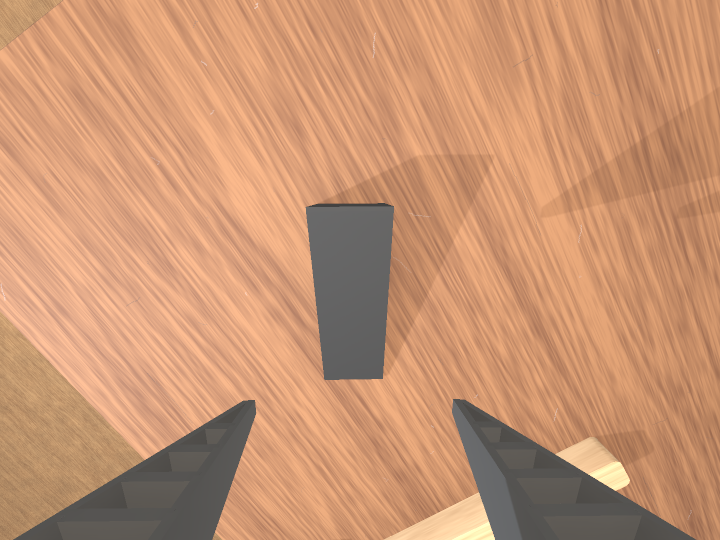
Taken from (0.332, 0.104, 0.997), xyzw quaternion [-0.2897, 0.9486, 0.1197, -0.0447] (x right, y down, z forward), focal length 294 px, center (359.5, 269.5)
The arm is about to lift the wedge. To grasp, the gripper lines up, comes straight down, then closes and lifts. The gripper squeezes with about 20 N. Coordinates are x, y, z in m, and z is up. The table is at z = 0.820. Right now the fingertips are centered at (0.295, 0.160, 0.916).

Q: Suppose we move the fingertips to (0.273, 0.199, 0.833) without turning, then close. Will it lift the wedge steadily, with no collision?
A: No
